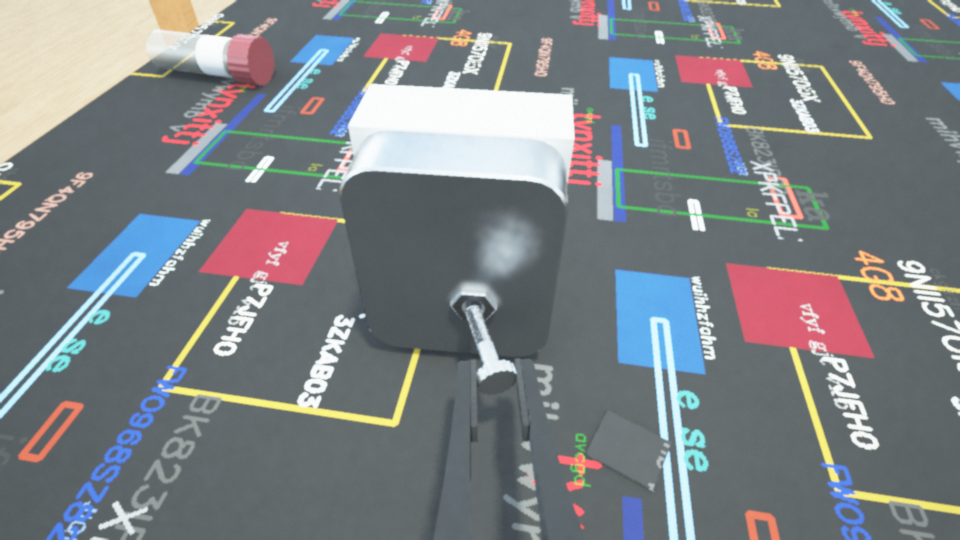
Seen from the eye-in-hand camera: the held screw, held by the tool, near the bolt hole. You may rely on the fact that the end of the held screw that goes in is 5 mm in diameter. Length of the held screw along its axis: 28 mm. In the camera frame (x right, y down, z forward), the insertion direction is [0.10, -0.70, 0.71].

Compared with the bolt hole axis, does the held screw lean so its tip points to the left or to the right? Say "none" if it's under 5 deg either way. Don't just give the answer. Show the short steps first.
Tip at (472, 310)
20 mm back along its center line: (490, 360)
If it were straight, that would be at (465, 361)
The difference has a component of 24.5 px to the right
At about 3.4 px/mm, that's 24.5 / 3.4 = 7.2 mm
Its tail end leans asin(7.2 / 20) = 21° that way, so its tip points to the left
=> Left
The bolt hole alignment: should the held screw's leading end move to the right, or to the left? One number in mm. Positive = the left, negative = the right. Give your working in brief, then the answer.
Tip at (472, 310), bolt hole at (473, 308)
Gap along the axis ≈ 1.0 mm
Pushed straight in, it lands at (472, 308)
Its miss has a component of 0.5 px to the left
Scale that way ≈ 3.11 px/mm
Offset = 0.5 / 3.11 = 0.2 mm
=> -0.2
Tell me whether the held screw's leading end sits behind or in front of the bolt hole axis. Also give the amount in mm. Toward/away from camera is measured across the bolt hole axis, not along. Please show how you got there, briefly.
Tip at (472, 310), bolt hole at (473, 308)
Gap along the axis ≈ 1.0 mm
Pushed straight in, it lands at (472, 308)
Its miss has a component of 0.0 px toward the viewer
Scale that way ≈ 2.05 px/mm
Offset = 0.0 / 2.05 = 0.0 mm
=> 0.0 mm
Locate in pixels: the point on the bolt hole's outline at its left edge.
(464, 307)
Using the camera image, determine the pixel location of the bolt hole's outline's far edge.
(472, 313)
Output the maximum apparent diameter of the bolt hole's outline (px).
17
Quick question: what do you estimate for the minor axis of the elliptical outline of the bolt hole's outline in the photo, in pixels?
11
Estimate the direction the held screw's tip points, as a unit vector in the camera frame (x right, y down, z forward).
[-0.27, -0.69, 0.68]
